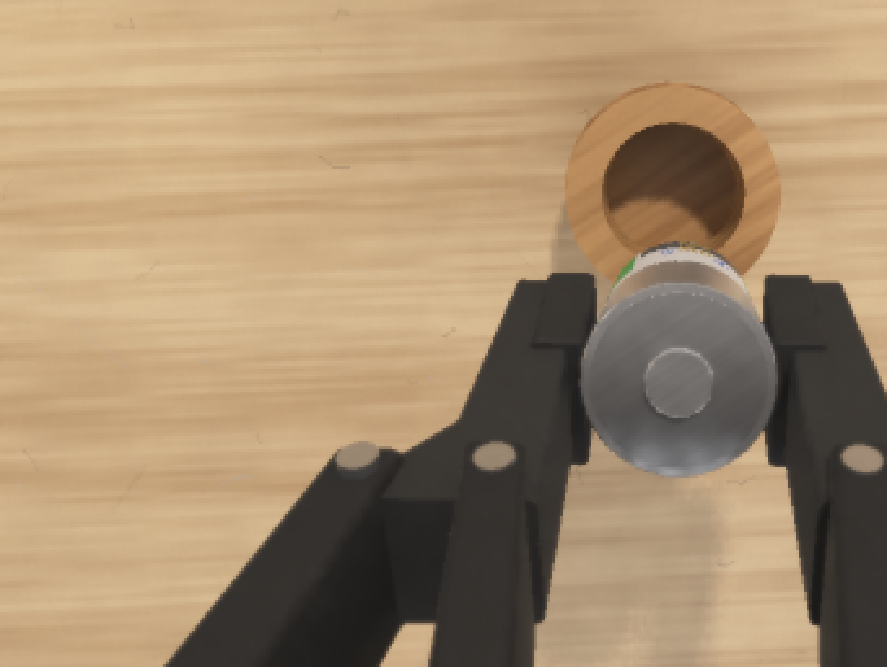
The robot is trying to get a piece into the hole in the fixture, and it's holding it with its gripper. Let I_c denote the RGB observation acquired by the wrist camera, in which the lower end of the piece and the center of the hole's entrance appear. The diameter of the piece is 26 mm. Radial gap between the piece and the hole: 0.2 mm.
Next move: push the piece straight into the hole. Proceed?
Not yet. Shift the piece 1 mm left and 21 mm up in the image. Then push it straight in.

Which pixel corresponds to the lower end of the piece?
[679, 312]

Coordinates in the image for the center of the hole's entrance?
[673, 194]

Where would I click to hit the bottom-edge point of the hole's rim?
[673, 265]

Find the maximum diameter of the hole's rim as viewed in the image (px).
144 px

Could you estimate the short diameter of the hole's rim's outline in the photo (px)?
142 px

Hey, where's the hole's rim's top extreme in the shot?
[673, 122]

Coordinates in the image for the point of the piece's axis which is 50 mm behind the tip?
[678, 381]

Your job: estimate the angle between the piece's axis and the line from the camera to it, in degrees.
10.3°

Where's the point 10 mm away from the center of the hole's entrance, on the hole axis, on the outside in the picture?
[674, 197]

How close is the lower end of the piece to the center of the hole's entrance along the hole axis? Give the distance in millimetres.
Can't tell exactly from nearly end-on: about 0 to 6 mm. A look from the side would help.

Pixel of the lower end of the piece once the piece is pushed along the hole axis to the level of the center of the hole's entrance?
[679, 309]

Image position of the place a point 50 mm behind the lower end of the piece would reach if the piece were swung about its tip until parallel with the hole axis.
[690, 381]
